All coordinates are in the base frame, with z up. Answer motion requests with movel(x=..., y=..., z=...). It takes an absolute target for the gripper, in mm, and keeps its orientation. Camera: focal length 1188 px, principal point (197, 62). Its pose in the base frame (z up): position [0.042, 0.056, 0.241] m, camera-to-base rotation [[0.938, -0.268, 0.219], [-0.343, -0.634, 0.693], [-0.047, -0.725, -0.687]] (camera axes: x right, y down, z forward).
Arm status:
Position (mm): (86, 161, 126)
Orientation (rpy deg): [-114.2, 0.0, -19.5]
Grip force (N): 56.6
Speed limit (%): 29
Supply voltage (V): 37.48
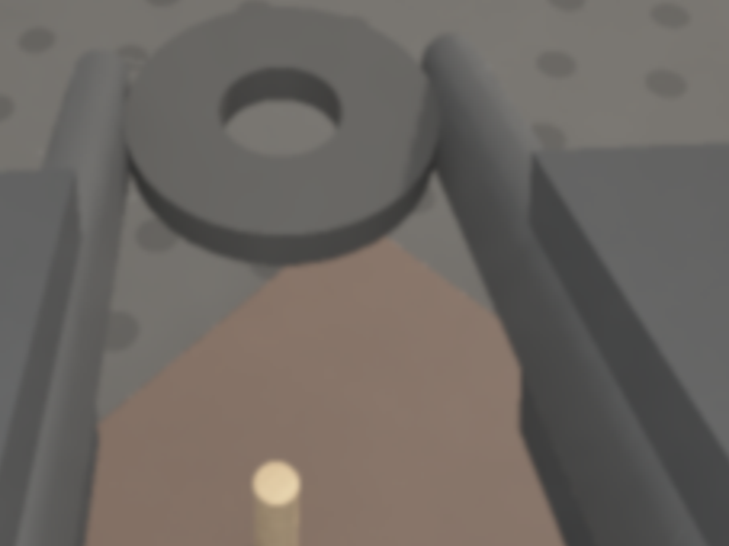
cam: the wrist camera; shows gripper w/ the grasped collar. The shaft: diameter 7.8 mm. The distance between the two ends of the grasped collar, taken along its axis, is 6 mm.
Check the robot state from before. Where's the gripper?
(86, 161, 126)

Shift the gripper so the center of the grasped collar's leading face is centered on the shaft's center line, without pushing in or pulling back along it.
movel(x=85, y=159, z=126)
